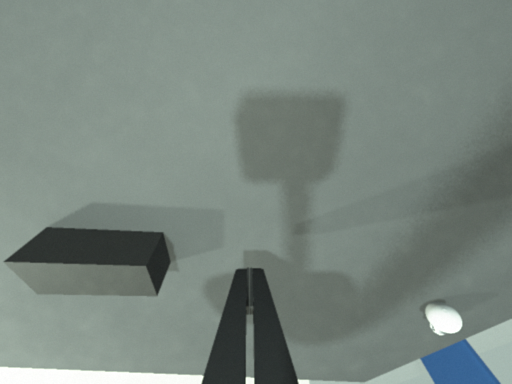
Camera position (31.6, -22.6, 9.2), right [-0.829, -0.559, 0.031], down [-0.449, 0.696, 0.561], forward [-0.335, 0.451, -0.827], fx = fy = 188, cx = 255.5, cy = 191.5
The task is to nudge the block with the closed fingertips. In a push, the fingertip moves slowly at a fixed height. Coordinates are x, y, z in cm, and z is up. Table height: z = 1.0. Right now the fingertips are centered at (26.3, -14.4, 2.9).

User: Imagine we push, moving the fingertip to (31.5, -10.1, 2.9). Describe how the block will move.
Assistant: It slides, and turns clockwise by about 5° (seen from above).

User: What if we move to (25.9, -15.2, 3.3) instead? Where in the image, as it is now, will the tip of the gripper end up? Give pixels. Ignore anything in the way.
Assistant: (264, 272)

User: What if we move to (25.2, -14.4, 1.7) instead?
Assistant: (264, 260)

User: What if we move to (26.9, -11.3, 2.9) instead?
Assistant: (214, 293)

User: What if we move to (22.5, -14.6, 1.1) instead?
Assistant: (295, 262)

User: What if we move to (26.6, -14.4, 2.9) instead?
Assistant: (245, 270)
